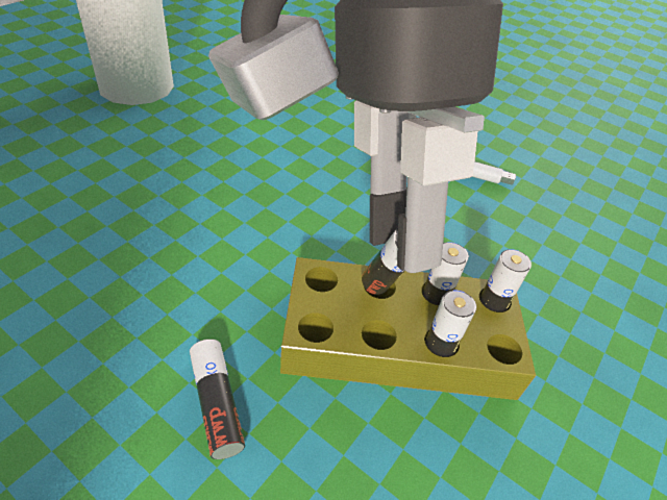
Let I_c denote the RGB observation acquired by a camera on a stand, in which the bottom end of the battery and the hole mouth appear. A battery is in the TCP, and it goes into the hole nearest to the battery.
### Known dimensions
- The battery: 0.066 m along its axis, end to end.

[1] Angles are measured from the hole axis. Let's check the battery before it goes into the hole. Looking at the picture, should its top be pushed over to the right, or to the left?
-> Left
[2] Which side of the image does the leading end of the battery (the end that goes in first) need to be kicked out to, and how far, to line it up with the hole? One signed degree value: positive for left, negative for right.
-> -12°
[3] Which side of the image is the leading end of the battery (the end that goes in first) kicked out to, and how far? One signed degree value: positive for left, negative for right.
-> 12°
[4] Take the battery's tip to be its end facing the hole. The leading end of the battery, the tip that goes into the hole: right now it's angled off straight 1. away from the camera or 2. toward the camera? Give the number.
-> 1
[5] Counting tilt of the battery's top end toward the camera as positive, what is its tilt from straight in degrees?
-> 19°
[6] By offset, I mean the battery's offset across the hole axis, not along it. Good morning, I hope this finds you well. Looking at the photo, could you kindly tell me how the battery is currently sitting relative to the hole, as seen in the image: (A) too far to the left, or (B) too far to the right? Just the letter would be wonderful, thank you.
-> A
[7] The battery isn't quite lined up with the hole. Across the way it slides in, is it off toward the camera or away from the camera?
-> toward
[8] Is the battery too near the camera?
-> Yes
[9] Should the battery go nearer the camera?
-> No
